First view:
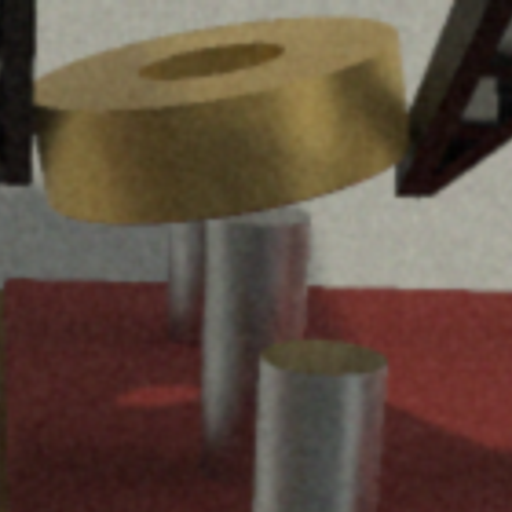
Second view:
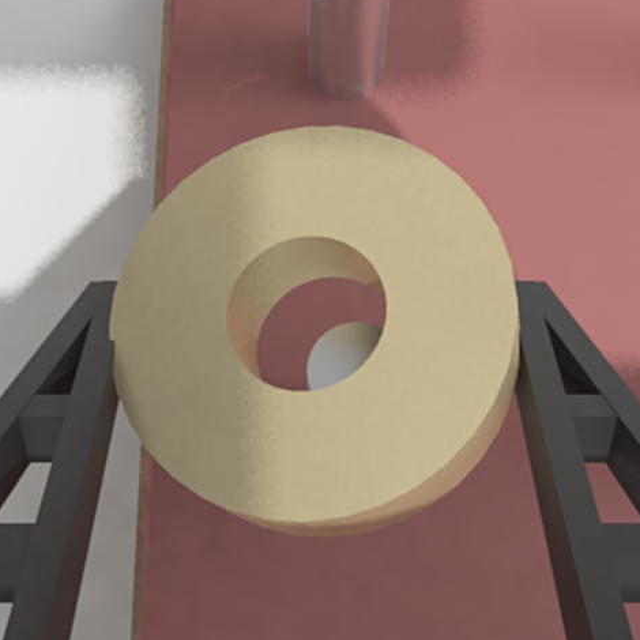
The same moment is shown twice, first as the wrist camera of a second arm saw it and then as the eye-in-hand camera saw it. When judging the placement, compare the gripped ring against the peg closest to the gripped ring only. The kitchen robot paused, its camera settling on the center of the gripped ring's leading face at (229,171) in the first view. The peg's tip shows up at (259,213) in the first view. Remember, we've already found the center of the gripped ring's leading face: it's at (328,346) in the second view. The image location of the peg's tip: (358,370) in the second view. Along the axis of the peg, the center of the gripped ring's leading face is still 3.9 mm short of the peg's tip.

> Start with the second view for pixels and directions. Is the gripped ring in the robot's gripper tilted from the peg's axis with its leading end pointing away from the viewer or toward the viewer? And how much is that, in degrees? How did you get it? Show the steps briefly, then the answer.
Leading end at (328,346)
10 mm back along its center line: (307,315)
If it were straight, that would be at (329,313)
The difference has a component of 2.9 px toward the viewer
At about 10.28 px/mm, that's 2.9 / 10.28 = 0.3 mm
Its rear end leans asin(0.3 / 10) = 2° that way, so its leading end points away from the viewer
Answer: away, 2 degrees
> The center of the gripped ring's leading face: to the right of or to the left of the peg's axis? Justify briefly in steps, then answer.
Leading end at (328,346), peg at (358,370)
Gap along the axis ≈ 3.9 mm
Pushed straight on, it lands at (328,358)
Its miss has a component of 31.2 px to the left
Scale that way ≈ 9.67 px/mm
Offset = 31.2 / 9.67 = 3.2 mm
Answer: left
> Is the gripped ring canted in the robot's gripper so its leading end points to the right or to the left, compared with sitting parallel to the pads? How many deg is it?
right, 12 degrees
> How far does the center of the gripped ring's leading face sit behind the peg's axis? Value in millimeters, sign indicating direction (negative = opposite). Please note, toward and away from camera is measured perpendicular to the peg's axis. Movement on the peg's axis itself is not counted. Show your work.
The second view: leading end at (328,346), peg at (358,370)
The first view: leading end at (229,171), peg at (259,213)
Let g be the gap along the axis, d the offset away from the second view's camera, and s the offset to the right in the second view
s ≈ -3.2 mm
In the second view it looks 2.0 mm out along the axis: 0.29 g + 0.96 d + 0.05 s = 2.0
In the first view it looks 4.0 mm out along the axis: 0.98 g + 0.21 d + 0.01 s = 4.0
Solving: g = 3.9 mm, d = 1.1 mm
Answer: 1.1
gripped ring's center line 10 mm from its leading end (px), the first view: (213,70)
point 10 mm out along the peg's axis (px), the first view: (263,113)
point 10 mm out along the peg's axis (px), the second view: (362,340)
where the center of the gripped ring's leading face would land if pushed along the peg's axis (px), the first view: (227,209)
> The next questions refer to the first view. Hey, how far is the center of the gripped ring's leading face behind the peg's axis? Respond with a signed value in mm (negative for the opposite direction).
1.0
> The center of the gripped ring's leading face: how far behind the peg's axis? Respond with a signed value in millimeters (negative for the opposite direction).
1.0
